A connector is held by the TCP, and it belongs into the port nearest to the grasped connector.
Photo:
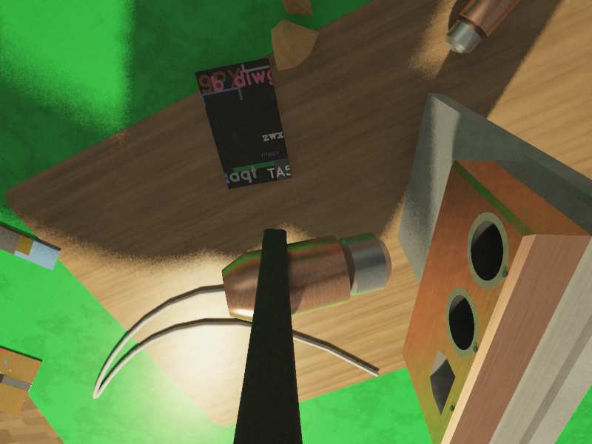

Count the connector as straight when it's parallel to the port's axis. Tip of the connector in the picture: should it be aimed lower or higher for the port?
lower

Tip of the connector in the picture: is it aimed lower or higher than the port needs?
higher

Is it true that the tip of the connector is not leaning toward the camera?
Yes

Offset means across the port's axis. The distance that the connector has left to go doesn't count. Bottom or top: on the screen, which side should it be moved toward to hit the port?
top

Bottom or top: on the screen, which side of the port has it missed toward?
bottom

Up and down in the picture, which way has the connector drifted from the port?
Down

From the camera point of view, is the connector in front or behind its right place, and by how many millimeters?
Behind, 2.2 mm

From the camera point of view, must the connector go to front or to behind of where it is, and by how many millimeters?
To front, 2.2 mm

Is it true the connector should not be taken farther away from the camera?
Yes
